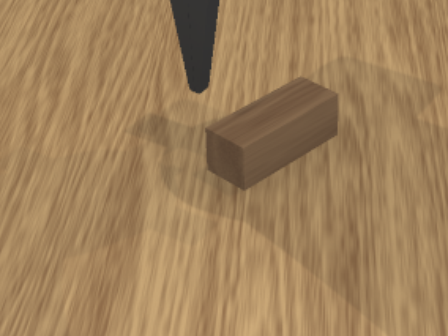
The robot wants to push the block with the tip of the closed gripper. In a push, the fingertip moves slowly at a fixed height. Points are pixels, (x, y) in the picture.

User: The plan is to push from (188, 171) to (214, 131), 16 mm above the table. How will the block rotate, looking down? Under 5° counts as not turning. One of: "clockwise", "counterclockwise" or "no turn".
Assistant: clockwise
